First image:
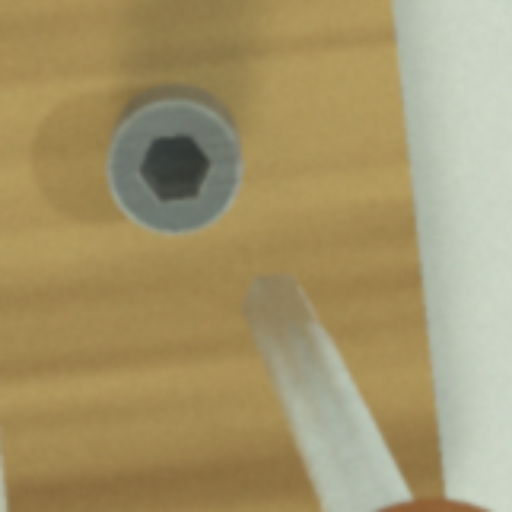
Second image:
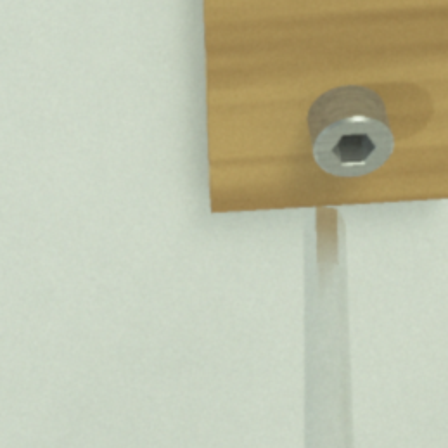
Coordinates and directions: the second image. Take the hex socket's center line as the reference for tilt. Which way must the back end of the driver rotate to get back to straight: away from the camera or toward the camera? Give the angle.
Away from the camera, 6°

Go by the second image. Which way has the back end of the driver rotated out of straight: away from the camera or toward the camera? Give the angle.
Toward the camera, 6°

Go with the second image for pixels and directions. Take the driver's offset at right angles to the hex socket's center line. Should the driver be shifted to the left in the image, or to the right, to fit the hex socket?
It should be shifted to the right.

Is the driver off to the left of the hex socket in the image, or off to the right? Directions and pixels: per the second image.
It's off to the left.

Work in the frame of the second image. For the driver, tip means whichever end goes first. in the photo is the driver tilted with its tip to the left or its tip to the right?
right

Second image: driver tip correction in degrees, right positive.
-6

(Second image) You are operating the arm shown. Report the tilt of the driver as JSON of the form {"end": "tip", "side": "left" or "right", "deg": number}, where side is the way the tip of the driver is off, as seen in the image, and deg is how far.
{"end": "tip", "side": "right", "deg": 6}

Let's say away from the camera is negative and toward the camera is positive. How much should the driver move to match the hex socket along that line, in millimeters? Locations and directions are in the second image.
-6.8 mm

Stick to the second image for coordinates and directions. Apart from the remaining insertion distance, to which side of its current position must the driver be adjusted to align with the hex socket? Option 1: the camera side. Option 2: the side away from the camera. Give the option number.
2

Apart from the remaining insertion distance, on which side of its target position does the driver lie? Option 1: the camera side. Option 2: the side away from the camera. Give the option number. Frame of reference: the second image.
1
